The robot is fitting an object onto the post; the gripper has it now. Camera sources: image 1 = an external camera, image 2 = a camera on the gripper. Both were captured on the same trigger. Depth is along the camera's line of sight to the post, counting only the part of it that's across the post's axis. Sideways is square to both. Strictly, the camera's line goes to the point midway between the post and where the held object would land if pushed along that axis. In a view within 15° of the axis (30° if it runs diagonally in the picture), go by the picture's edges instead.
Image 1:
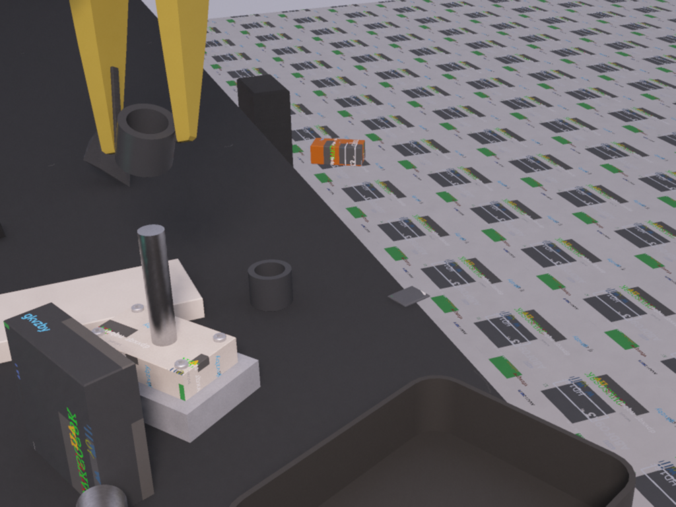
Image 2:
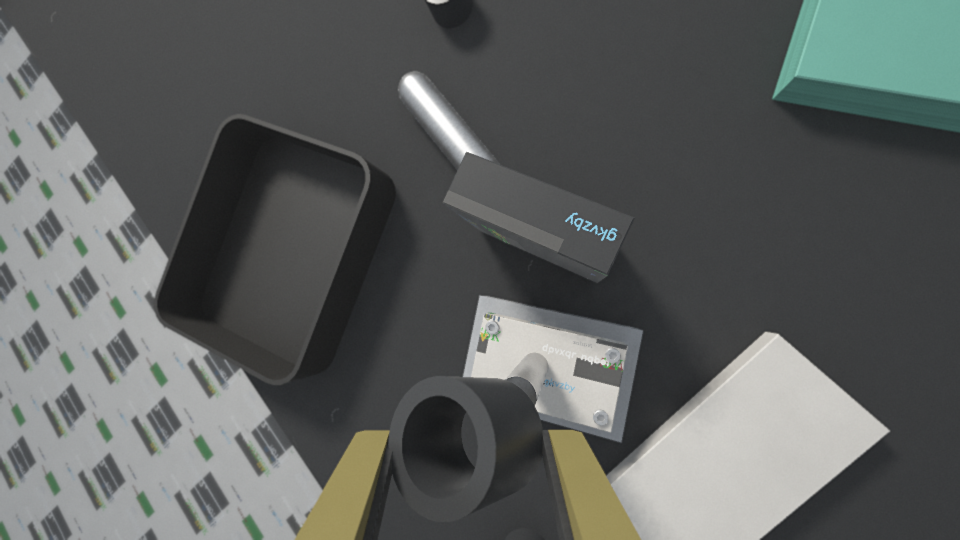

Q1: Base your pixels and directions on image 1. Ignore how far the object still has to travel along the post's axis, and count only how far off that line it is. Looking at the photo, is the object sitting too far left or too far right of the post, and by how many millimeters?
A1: Too far right, 0.8 mm

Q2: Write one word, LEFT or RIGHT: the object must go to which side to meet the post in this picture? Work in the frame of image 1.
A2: LEFT

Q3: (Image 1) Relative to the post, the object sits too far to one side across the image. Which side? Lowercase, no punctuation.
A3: right

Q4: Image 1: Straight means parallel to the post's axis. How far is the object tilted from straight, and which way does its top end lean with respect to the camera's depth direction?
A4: 20 degrees, top end toward the camera

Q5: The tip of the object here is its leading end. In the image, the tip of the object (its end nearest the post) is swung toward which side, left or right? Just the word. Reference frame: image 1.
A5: left

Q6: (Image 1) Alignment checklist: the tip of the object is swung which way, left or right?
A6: left

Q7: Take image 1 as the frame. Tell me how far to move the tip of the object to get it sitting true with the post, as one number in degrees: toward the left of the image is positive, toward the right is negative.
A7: -9°
